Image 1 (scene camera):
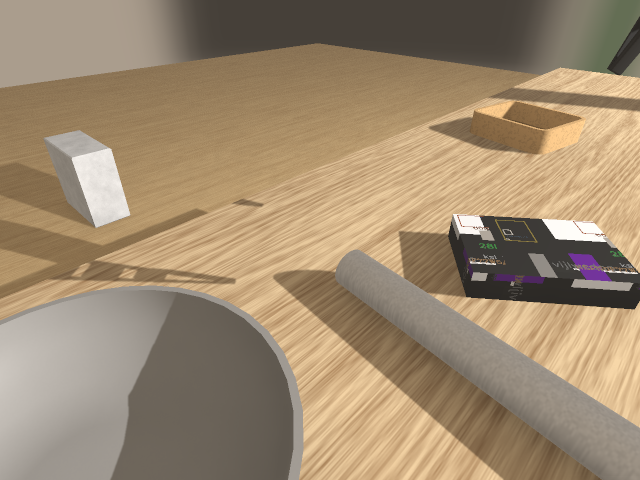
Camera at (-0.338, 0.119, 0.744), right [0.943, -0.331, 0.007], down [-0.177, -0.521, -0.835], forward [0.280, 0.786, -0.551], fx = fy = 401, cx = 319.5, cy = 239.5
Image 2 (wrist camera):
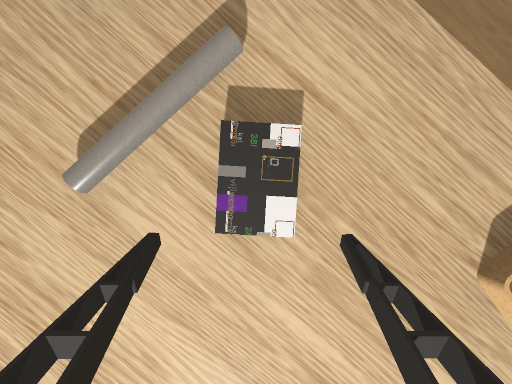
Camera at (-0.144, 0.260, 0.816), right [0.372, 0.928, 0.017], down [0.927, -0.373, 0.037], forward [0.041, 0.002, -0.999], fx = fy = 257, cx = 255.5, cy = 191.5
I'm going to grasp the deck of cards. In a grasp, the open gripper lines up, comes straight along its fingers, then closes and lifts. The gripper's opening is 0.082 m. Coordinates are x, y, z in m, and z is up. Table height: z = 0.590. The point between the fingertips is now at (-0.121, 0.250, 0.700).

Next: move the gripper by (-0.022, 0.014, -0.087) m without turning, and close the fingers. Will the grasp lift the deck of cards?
No
